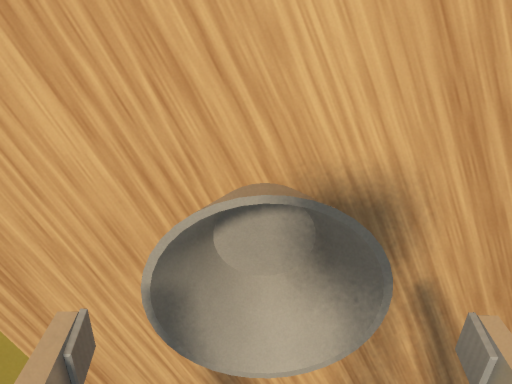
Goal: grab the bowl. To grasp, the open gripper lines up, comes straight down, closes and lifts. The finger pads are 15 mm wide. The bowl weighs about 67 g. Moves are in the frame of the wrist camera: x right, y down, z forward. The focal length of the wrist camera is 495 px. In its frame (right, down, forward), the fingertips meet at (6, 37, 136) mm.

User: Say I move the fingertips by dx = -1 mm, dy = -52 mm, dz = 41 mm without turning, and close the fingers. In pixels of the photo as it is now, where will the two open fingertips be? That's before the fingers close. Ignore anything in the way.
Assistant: (127, 147) and (410, 152)

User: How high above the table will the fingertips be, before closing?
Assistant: 25 mm

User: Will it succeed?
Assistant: No.
